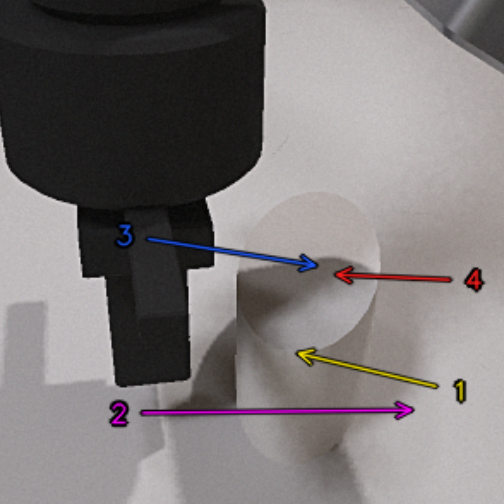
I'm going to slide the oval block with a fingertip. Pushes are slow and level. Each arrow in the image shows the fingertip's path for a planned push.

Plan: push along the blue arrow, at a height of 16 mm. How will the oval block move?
It slides, and turns clockwise by about 30° (seen from above).

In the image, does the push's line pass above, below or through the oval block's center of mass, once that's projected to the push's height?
Above it

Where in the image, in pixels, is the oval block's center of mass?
(306, 315)

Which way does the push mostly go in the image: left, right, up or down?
right

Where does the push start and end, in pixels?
From (148, 238) to (314, 265)
